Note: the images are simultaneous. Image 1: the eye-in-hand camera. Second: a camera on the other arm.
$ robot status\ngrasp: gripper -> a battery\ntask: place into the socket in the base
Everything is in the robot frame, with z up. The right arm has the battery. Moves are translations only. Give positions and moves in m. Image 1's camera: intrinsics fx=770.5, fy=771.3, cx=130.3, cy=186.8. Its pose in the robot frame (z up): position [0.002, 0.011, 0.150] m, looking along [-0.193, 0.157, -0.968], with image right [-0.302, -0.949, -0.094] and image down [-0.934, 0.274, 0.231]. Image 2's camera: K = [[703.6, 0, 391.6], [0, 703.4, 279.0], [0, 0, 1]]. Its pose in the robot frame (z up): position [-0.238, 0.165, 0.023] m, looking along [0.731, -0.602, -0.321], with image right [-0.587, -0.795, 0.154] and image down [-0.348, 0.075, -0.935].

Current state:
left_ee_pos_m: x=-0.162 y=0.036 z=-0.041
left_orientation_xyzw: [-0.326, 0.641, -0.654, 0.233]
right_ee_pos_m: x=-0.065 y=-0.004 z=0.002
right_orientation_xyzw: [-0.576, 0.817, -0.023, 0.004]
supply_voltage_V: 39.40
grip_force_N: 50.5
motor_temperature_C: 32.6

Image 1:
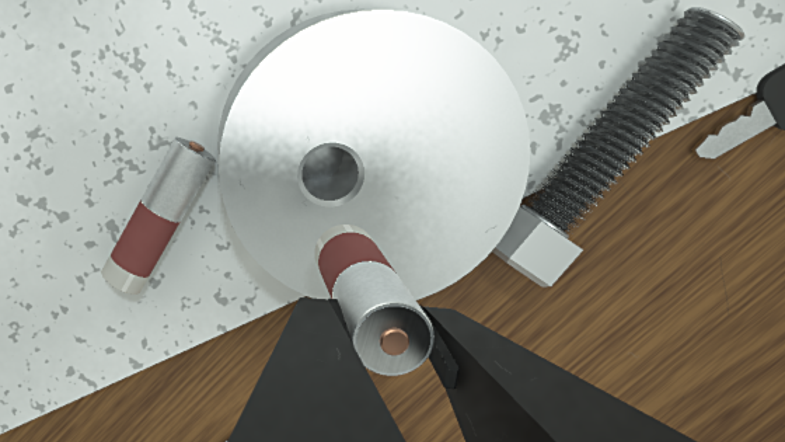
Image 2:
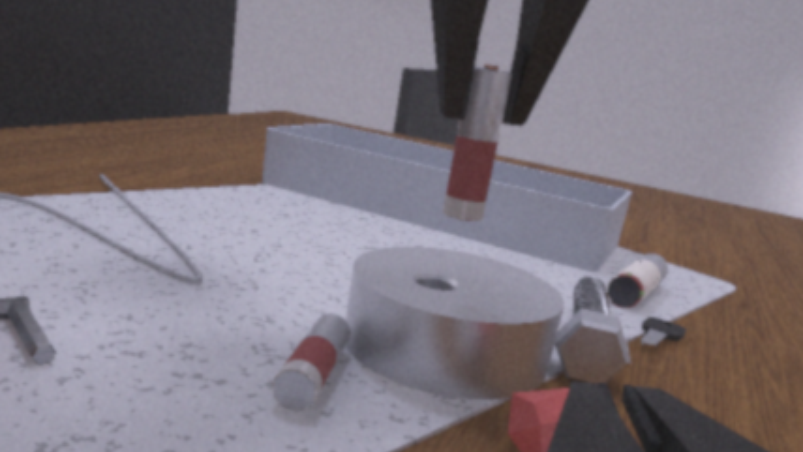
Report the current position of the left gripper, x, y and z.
x=-0.162 y=0.036 z=-0.041
